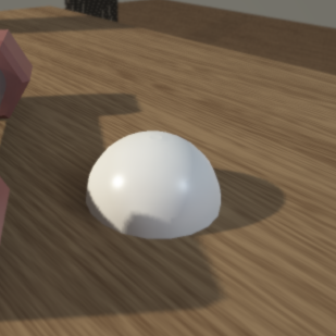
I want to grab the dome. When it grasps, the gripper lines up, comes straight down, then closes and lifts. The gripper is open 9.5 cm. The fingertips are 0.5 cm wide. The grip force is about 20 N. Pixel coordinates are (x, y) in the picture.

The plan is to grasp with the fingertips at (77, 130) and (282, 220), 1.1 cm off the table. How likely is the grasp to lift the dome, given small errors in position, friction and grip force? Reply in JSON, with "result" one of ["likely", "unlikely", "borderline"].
{"result": "borderline"}
